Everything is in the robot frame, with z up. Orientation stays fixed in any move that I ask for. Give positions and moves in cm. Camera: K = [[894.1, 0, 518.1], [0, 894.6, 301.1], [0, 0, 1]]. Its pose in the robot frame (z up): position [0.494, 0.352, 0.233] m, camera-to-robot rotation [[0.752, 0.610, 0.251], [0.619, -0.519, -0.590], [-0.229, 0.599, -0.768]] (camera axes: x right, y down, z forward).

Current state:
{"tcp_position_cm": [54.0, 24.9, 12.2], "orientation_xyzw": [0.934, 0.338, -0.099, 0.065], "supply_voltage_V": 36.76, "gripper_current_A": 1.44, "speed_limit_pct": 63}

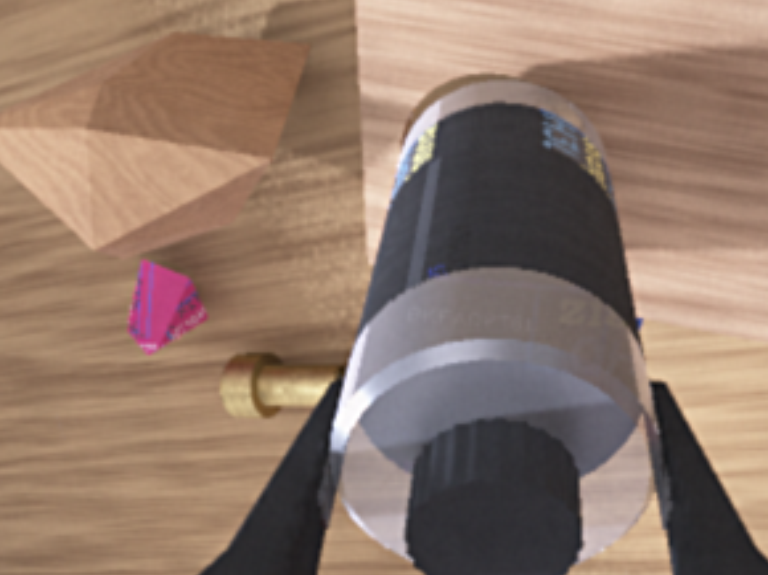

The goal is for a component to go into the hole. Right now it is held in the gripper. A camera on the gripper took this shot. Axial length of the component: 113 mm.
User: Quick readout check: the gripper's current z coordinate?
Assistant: 12.2 cm
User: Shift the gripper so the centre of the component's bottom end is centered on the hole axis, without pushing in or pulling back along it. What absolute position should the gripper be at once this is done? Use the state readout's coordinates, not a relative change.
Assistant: [53.9, 24.5, 12.2]
